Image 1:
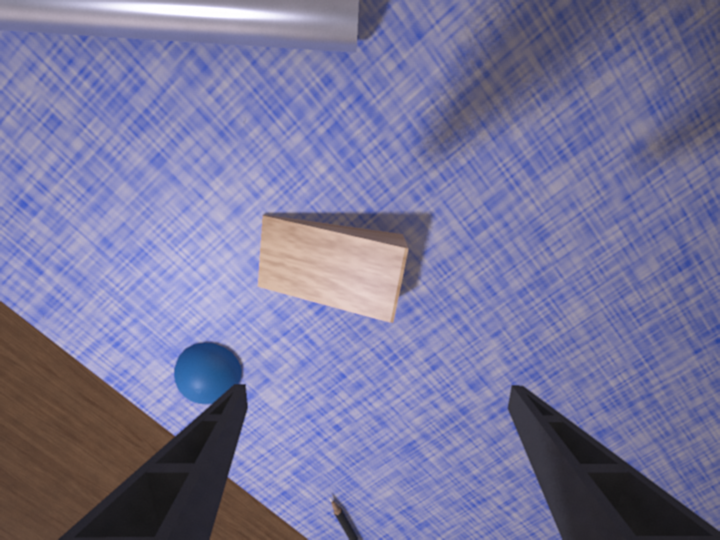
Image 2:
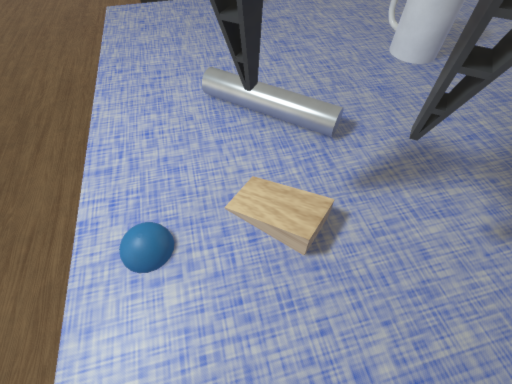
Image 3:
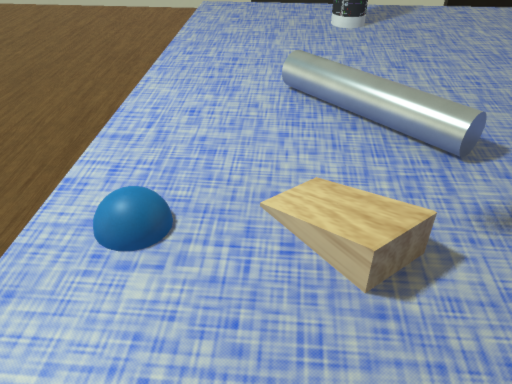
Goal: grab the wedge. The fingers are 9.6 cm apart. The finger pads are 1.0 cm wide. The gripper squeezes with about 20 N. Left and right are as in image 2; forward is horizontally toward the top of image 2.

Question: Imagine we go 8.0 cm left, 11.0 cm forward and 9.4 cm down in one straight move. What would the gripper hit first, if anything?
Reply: Nothing
